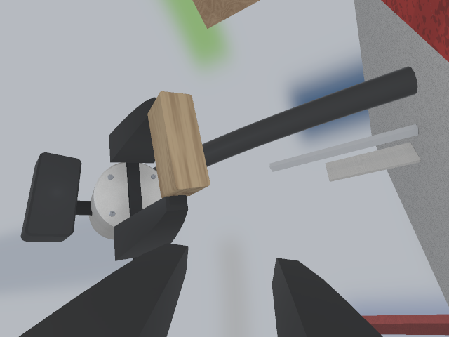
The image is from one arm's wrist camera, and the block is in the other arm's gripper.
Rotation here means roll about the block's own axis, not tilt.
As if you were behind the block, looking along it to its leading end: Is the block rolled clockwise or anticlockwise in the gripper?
Clockwise
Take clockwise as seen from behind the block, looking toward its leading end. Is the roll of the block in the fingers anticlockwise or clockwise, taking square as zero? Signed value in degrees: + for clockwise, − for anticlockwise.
4
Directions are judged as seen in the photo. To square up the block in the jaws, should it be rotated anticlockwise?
No
